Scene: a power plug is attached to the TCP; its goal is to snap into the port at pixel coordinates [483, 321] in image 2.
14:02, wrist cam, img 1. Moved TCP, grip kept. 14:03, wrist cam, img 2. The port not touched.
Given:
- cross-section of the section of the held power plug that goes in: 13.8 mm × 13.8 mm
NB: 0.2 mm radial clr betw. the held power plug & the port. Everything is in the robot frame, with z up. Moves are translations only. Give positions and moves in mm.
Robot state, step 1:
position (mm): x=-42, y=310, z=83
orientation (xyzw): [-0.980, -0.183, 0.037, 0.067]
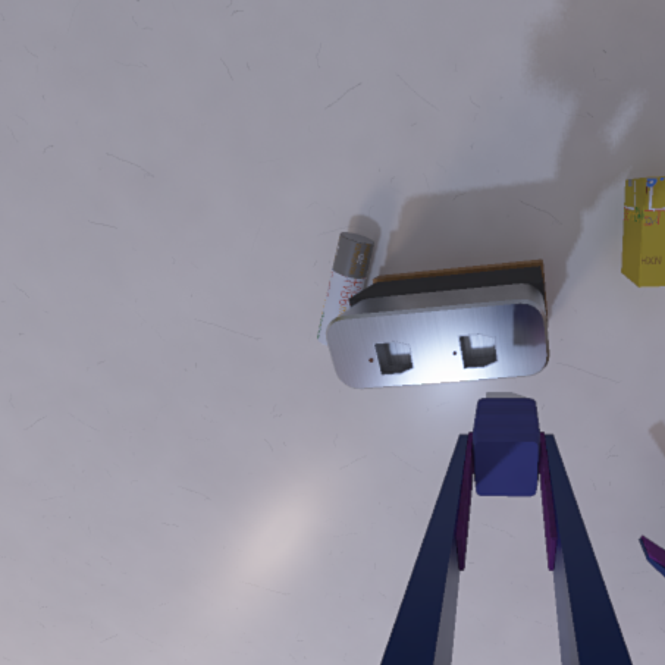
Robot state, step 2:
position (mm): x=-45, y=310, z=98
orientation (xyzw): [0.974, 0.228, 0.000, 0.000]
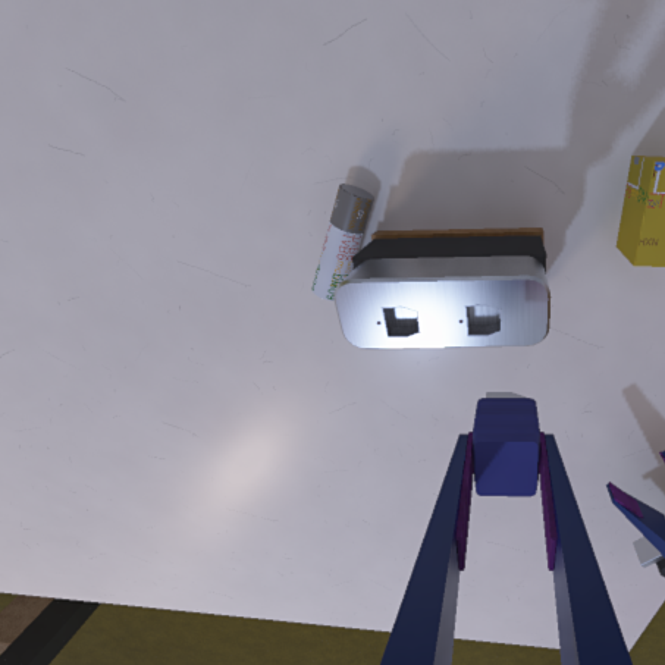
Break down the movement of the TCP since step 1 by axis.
x=-3, y=0, z=15

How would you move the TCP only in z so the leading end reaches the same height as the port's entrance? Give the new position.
x=-45, y=310, z=54

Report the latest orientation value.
[0.974, 0.228, 0.000, 0.000]
